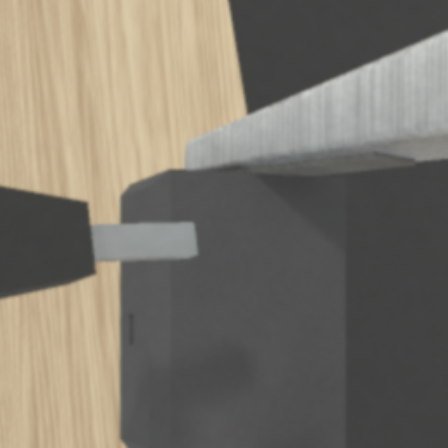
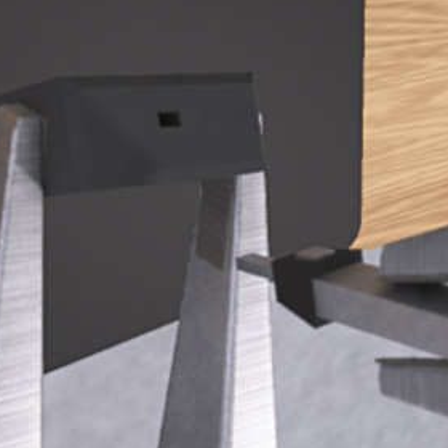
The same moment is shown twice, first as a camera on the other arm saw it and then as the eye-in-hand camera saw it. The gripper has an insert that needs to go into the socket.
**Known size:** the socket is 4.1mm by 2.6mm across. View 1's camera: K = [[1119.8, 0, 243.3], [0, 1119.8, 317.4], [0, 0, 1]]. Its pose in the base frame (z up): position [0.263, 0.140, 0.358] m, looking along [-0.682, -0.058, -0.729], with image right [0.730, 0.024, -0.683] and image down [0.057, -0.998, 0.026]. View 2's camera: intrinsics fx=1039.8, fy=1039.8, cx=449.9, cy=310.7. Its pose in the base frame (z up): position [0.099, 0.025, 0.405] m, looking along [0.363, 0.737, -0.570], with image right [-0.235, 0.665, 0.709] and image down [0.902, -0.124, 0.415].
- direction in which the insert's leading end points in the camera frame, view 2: [-0.71, -0.20, 0.68]
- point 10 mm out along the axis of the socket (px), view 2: [203, 111]
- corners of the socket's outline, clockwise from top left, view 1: [128, 315], [133, 315], [133, 345], [128, 344]
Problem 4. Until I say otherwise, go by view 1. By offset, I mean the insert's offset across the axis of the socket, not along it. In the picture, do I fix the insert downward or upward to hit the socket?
Fix it downward in the picture.
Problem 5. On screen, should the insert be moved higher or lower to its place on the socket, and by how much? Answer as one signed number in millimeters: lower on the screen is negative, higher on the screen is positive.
-11.4 mm
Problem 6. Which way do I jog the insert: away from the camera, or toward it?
away
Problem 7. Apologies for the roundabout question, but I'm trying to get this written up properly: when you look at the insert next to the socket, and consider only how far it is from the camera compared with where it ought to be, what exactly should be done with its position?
Move it farther from the camera
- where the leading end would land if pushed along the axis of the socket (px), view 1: [195, 240]
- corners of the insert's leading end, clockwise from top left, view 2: [234, 257], [252, 252], [253, 264], [236, 269]
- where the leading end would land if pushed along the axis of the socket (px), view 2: [242, 261]
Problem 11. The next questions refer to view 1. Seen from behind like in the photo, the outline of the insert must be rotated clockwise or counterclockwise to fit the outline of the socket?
clockwise
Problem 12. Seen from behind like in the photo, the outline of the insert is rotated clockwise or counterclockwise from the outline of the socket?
counterclockwise
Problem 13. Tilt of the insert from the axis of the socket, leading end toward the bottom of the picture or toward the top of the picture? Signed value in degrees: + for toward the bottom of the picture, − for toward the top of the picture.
-3
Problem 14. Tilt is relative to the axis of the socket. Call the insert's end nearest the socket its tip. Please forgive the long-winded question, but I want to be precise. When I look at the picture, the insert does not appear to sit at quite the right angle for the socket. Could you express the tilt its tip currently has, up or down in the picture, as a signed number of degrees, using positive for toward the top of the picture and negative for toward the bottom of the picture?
+3°
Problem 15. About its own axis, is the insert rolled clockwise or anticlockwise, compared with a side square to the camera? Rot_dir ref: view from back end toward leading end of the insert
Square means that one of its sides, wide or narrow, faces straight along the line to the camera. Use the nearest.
anticlockwise
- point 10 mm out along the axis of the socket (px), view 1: [59, 330]
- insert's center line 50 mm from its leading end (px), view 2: [435, 316]
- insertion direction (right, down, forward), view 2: [-0.74, 0.00, 0.67]
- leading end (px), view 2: [244, 261]
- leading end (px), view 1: [191, 240]
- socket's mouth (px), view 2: [169, 118]
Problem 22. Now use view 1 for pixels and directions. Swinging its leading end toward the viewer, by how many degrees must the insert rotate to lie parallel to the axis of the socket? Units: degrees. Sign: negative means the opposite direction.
11
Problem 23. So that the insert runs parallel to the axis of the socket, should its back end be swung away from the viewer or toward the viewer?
away
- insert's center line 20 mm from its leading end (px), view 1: [30, 245]
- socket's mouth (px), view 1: [130, 330]
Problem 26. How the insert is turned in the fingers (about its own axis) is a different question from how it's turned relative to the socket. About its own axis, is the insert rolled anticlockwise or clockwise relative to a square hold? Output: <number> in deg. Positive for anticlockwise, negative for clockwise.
18
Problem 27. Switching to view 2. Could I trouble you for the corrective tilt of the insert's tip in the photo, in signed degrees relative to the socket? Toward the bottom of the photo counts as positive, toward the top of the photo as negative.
+11°
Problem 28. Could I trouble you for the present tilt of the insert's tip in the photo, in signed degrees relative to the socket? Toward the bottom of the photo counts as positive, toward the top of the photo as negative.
-11°
